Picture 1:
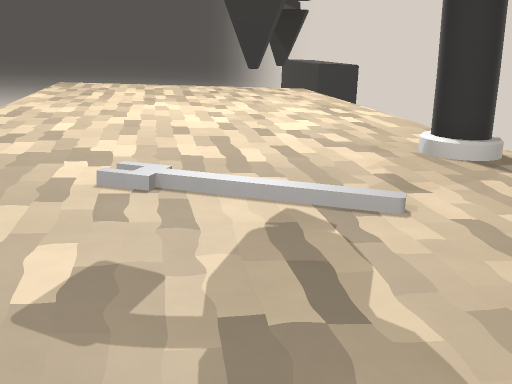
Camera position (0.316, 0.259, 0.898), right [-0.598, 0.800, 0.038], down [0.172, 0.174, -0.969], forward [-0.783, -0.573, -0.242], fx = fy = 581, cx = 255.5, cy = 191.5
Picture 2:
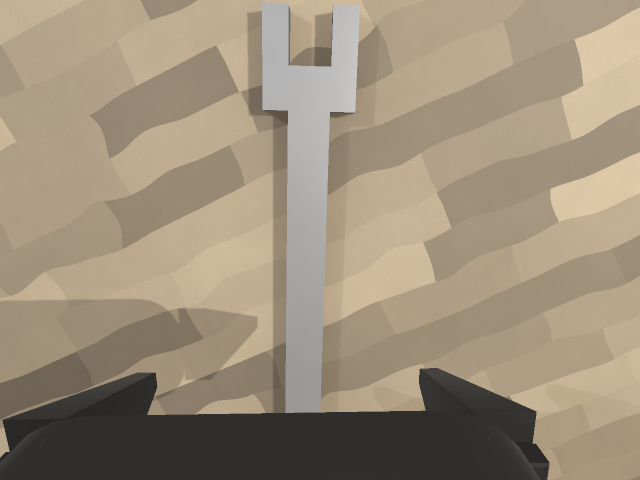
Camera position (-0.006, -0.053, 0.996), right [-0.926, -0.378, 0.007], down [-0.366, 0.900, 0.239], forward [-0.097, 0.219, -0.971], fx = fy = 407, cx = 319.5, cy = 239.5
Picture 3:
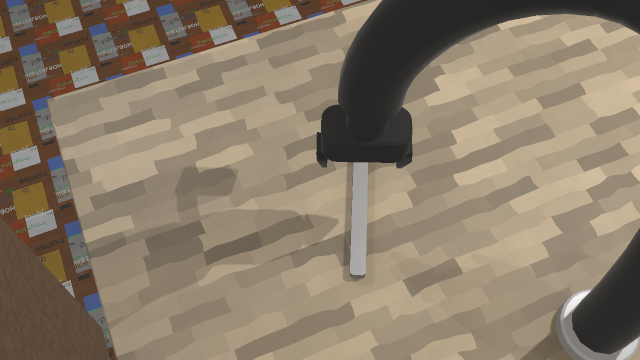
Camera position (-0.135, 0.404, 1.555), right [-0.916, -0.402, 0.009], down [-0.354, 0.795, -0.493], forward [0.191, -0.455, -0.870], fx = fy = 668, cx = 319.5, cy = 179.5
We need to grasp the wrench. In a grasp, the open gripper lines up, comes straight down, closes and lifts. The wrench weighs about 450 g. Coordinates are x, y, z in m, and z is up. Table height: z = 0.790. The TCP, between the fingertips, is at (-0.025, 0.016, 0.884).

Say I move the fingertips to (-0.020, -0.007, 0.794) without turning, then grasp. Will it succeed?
Yes

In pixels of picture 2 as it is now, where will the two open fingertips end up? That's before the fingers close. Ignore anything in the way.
(228, 238) and (386, 235)

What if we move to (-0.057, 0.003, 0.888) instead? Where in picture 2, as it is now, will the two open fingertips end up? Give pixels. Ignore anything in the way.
(269, 385) and (537, 381)

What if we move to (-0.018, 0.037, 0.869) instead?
(136, 396) and (365, 393)

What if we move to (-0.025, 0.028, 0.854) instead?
(177, 360) and (386, 356)

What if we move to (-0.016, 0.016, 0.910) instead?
(82, 428) and (413, 423)

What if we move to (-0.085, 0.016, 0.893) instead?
(337, 461) and (604, 456)

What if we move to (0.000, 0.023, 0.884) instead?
(73, 370) and (338, 366)
